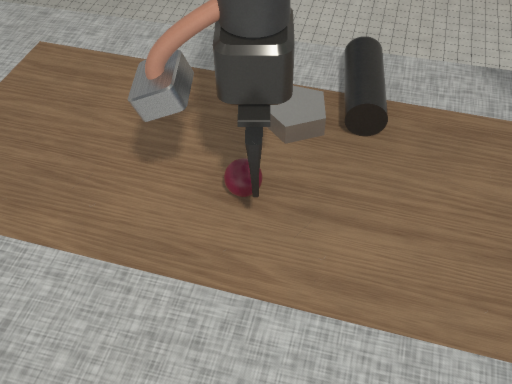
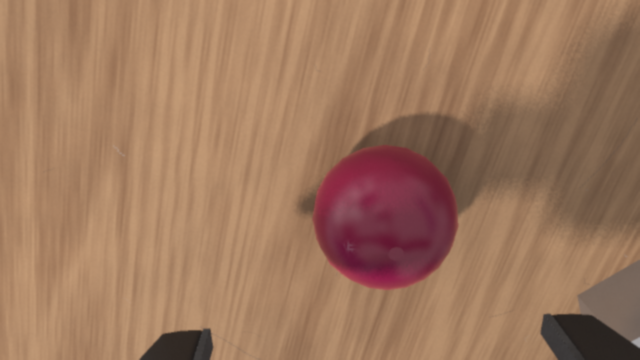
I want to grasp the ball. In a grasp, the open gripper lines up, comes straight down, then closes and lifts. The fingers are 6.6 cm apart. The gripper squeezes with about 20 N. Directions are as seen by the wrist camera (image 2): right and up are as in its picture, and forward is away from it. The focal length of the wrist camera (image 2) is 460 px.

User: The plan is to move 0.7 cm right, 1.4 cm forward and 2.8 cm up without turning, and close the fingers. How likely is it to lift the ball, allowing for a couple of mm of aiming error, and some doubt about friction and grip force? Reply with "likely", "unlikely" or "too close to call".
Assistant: too close to call

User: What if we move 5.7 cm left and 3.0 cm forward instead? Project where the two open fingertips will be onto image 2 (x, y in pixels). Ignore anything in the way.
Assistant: (25, 298) and (272, 287)

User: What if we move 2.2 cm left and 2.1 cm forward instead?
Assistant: (143, 308) and (411, 296)

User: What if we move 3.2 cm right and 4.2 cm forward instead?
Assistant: (354, 288) and (580, 278)

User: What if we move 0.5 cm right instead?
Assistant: (239, 337) and (567, 323)

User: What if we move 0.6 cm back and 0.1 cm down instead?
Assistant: (204, 352) and (557, 337)
